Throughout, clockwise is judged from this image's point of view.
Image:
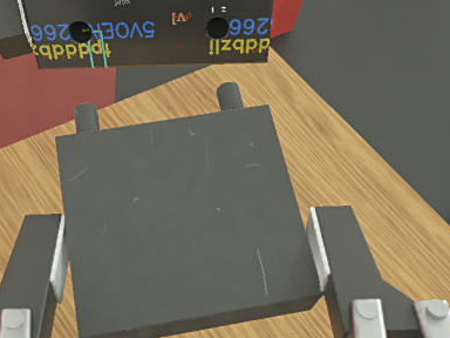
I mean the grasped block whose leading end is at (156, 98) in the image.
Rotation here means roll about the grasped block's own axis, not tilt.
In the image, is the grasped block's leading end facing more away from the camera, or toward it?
Away
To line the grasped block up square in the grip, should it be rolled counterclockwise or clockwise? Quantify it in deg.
Counterclockwise, 2°
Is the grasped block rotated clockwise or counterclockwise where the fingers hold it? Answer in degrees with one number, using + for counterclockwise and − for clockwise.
-2
